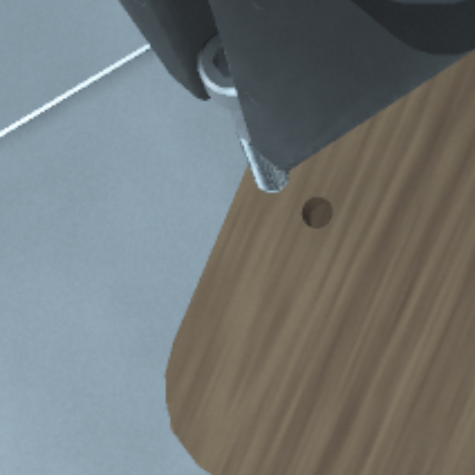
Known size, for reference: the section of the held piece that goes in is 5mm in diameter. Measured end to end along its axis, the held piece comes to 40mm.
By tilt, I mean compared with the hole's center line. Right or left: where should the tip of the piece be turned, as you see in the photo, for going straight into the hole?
right
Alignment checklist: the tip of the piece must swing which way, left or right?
right
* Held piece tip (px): (271, 176)
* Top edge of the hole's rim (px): (317, 196)
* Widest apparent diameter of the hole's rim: 32 px
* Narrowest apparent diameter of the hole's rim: 30 px
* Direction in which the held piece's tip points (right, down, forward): [0.05, 0.16, 0.99]
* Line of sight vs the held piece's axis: 19 deg
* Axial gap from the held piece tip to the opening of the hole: 27 mm
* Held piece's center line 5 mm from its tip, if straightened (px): (261, 169)
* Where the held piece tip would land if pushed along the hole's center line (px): (317, 212)
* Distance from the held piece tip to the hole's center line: 0 mm
